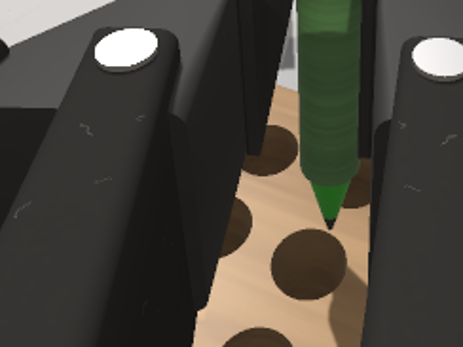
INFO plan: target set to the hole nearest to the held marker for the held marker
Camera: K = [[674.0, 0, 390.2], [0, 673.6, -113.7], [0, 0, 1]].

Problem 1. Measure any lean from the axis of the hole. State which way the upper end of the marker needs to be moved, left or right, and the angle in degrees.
Right, 1.6 degrees
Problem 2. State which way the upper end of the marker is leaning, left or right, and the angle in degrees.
Left, 1.6 degrees
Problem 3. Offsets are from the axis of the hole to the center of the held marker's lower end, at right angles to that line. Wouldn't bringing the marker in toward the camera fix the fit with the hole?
Yes
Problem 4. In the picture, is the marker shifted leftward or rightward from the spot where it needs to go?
It's shifted rightward.
